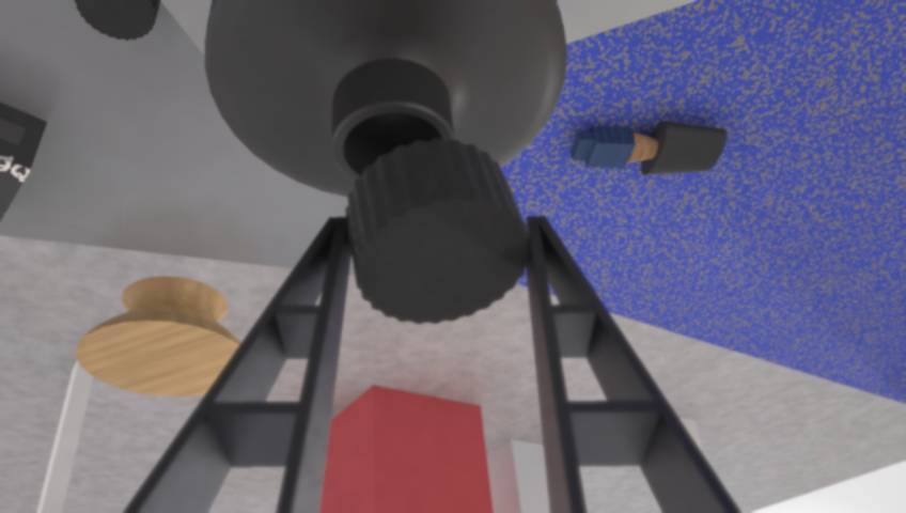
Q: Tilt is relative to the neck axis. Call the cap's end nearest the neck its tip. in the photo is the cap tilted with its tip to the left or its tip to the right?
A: left
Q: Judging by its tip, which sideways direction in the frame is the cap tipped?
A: Left
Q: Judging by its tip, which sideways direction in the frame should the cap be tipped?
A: Right
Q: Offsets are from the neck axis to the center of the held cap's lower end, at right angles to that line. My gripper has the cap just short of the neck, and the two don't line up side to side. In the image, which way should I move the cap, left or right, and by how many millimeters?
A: Left, 5 mm
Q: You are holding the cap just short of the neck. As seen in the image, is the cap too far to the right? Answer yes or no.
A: Yes
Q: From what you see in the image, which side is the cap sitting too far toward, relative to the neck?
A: The right
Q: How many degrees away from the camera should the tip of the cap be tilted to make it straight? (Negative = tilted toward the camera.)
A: -8°
